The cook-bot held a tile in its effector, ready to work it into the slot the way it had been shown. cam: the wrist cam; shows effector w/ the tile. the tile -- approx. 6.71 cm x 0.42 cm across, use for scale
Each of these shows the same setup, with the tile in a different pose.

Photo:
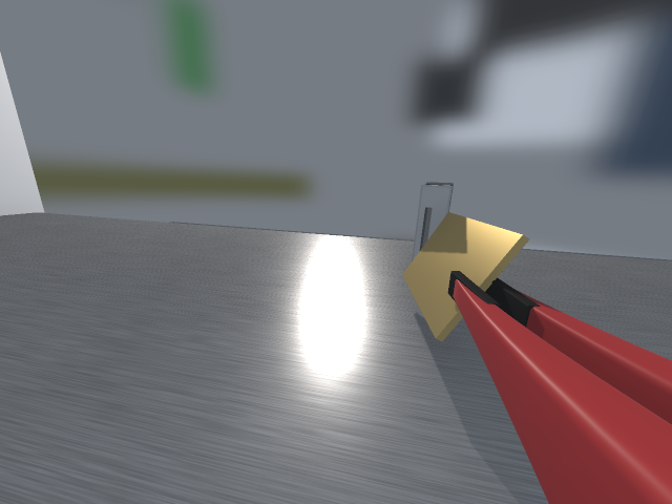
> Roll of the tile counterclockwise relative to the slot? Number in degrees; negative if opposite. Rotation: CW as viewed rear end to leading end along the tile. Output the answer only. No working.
-29
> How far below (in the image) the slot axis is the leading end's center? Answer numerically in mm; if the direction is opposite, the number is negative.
-1.7
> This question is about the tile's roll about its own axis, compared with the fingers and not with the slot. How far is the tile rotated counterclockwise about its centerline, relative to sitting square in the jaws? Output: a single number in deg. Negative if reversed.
-30
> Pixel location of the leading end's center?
[426, 245]
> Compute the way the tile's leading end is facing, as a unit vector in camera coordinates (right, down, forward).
[0.07, -0.26, 0.96]
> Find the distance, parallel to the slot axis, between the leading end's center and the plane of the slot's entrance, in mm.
Hard to tell from nearly end-on: about 0 to 22 mm. A side view would help.

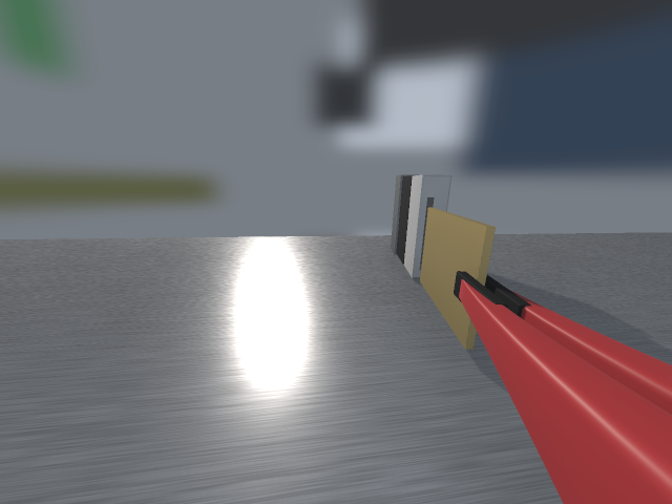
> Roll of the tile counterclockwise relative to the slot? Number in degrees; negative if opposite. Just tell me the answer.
0
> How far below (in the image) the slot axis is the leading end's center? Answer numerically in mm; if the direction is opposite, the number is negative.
6.8
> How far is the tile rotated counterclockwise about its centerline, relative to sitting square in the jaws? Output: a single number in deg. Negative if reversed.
0
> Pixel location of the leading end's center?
[426, 245]
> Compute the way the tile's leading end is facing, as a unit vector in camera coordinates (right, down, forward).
[0.07, -0.26, 0.96]
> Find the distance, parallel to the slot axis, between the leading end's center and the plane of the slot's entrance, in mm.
Hard to tell at this size: about 1 to 27 mm. A closer look would help.

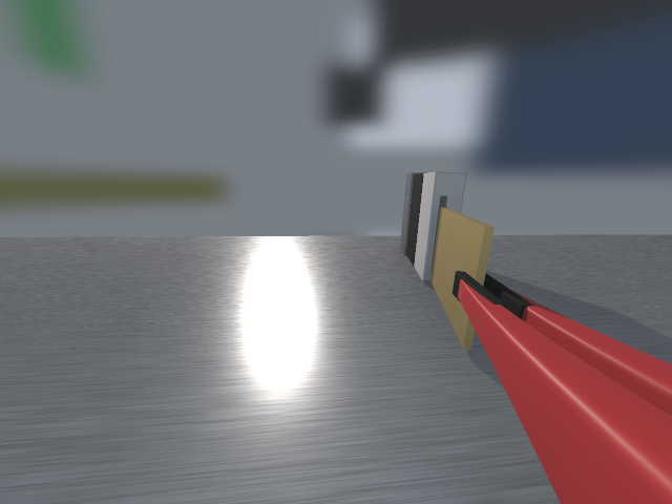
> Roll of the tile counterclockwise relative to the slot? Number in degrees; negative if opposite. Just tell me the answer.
0
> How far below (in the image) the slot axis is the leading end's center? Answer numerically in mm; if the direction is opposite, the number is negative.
8.3
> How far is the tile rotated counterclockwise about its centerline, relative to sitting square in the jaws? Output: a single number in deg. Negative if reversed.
0
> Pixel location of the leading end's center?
[437, 245]
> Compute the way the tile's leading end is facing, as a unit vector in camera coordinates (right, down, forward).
[0.17, -0.26, 0.95]
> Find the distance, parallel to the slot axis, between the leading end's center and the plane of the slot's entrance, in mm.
Hard to tell at this size: about 0 to 14 mm. A closer look would help.

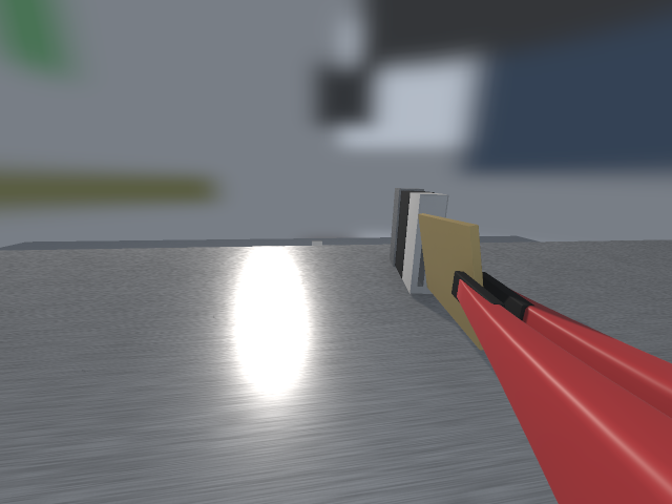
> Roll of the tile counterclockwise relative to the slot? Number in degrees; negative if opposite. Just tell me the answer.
12
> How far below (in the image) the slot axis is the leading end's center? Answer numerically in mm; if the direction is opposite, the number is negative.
-4.8
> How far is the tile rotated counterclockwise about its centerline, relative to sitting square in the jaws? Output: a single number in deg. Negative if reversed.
12
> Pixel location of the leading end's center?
[425, 251]
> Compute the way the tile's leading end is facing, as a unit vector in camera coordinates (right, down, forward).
[0.06, -0.21, 0.98]
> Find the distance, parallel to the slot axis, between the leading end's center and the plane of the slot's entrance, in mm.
Hard to tell at this size: about 0 to 26 mm. A closer look would help.

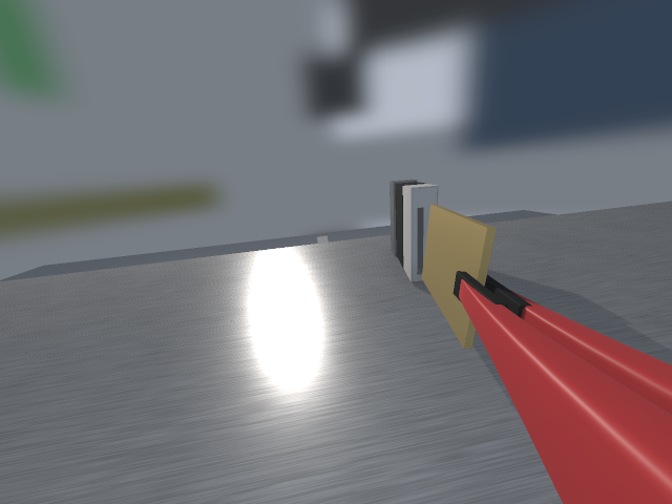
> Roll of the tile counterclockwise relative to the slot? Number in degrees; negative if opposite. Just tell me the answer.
-6
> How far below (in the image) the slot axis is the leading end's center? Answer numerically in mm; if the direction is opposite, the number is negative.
-7.2
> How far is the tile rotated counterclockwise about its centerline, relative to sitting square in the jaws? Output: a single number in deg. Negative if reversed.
0
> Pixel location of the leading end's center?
[428, 242]
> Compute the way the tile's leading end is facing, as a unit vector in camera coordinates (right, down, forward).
[0.09, -0.29, 0.95]
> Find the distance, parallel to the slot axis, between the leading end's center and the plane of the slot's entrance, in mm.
Hard to tell at this size: about 15 to 42 mm. A closer look would help.

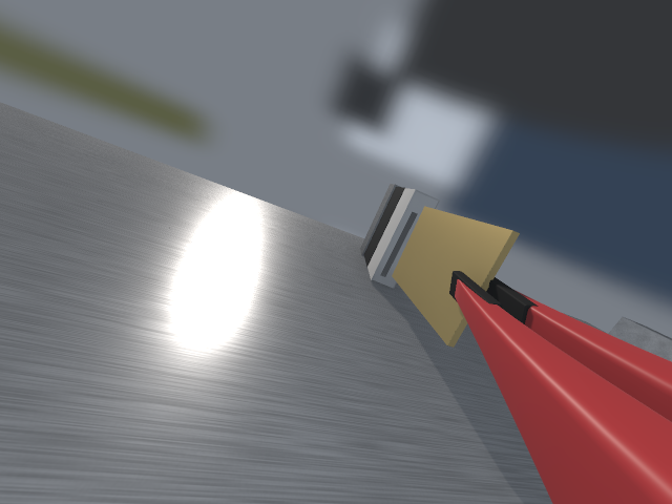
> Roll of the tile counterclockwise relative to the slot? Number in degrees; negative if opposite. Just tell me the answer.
1
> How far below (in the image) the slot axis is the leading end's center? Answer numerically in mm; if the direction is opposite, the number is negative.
-7.6
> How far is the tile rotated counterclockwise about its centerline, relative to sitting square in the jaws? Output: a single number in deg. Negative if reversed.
-20
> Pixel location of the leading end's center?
[409, 243]
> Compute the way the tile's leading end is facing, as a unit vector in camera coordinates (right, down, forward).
[-0.09, -0.29, 0.95]
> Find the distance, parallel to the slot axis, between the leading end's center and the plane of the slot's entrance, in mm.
Hard to tell at this size: about 7 to 33 mm. A closer look would help.

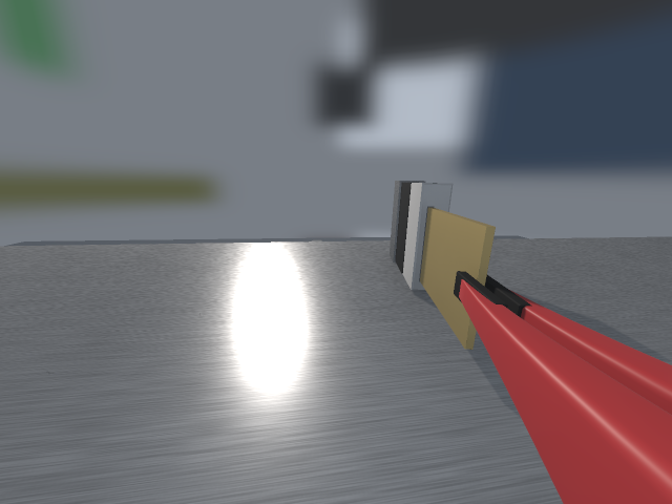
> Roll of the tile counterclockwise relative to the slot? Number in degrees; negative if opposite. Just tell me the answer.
0
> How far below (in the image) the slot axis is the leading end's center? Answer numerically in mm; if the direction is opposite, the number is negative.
0.0
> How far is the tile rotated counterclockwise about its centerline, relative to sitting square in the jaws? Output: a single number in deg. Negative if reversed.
0
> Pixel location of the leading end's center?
[426, 245]
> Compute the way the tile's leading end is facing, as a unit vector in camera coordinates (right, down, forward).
[0.07, -0.26, 0.96]
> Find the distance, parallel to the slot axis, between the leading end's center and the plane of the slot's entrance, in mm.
Hard to tell at this size: about 0 to 12 mm. A closer look would help.

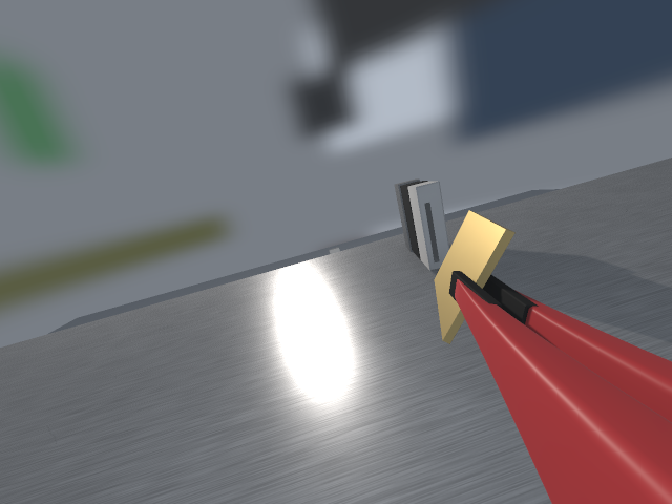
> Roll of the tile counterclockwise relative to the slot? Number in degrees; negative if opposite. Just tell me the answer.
-33
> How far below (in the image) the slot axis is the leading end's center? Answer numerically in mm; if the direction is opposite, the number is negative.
0.3
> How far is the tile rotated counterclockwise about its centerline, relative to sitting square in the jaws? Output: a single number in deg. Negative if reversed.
-17
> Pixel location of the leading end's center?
[453, 247]
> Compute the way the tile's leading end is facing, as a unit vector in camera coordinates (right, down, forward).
[0.31, -0.24, 0.92]
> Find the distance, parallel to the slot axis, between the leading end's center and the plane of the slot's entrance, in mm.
Hard to tell at this size: about 47 to 78 mm. A closer look would help.
